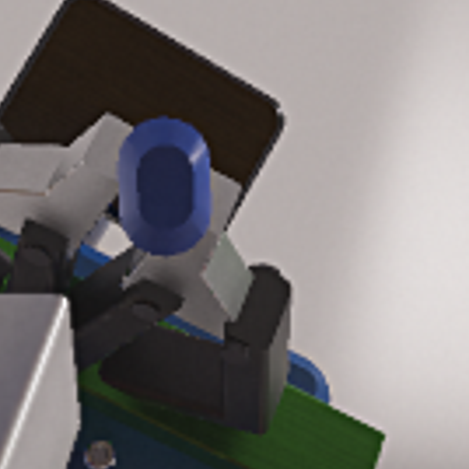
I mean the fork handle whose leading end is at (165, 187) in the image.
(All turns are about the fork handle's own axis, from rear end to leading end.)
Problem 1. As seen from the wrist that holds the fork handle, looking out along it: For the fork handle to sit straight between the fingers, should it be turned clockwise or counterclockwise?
counterclockwise

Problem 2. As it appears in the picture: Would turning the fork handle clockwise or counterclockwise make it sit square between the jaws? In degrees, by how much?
clockwise, 30.6 degrees

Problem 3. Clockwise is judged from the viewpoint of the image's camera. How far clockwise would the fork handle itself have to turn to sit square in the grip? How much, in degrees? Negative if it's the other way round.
30.6
